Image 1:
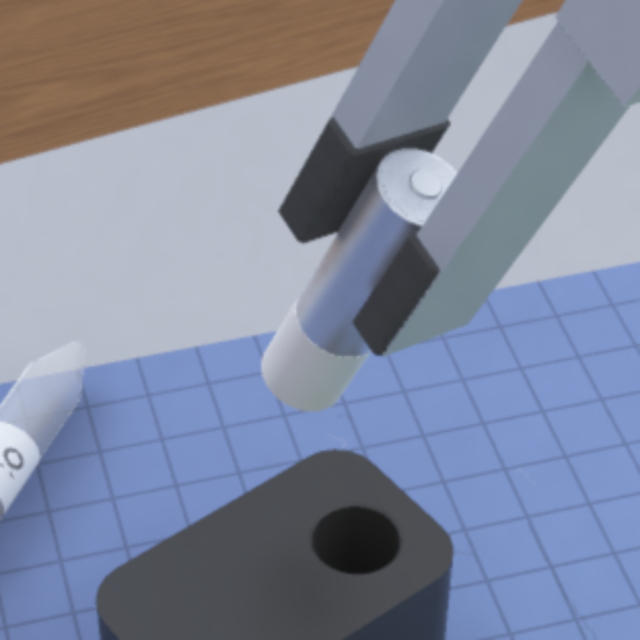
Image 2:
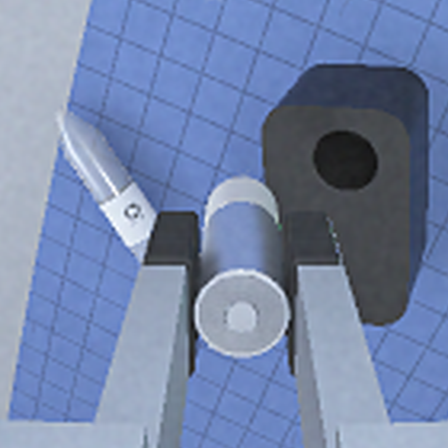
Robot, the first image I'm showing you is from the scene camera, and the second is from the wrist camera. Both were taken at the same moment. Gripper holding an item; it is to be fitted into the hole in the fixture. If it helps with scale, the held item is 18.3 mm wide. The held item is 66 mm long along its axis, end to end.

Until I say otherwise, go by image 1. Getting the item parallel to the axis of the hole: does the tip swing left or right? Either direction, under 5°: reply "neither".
right
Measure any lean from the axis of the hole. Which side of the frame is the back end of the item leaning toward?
Right
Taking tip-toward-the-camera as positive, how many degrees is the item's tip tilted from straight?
-9 degrees
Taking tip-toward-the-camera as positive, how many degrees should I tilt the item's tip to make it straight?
9 degrees
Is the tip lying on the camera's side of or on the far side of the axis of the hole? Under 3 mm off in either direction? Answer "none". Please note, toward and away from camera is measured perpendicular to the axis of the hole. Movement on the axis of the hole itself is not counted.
far side
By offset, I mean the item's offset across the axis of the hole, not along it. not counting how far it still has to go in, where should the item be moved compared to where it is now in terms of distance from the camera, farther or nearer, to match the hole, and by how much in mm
nearer, 15 mm
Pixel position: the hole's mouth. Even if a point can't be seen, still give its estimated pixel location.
(356, 538)
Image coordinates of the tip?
(302, 375)
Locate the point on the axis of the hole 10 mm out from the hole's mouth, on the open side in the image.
(357, 507)
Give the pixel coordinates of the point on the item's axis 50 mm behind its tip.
(392, 235)
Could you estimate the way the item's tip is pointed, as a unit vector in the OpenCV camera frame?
[-0.32, 0.54, 0.78]
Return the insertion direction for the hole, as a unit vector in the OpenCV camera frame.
[0.02, 0.71, 0.70]
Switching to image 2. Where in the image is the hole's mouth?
(344, 162)
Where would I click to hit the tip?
(241, 210)
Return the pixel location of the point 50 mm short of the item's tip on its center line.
(241, 284)
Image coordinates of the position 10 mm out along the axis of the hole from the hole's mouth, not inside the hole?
(336, 176)
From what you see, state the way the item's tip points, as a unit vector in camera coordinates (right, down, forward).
[0.00, -0.30, 0.95]
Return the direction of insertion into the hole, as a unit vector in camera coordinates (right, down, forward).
[0.33, -0.45, 0.83]
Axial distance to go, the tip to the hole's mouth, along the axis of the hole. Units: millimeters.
35 mm
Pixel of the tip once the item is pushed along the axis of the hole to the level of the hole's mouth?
(280, 157)
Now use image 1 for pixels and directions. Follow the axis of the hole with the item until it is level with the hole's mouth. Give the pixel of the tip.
(301, 484)
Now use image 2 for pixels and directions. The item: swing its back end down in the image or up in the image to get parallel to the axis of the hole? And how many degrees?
down, 11°
